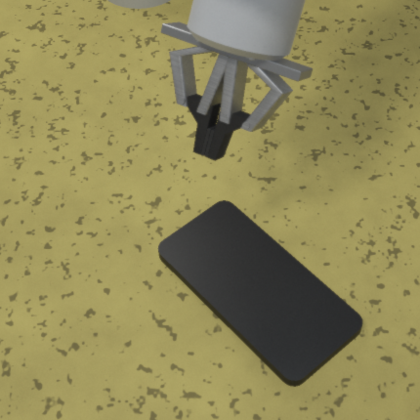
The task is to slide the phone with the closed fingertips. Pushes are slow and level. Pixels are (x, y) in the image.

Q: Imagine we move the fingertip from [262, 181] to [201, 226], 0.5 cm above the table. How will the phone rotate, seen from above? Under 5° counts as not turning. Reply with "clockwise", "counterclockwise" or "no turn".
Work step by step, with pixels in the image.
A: In the image, it goes mostly left.
The center of mass is at [256, 286].
The push's line passes above the center of mass.
Pushing left, above the center of mass, turns it counterclockwise.
Answer: counterclockwise
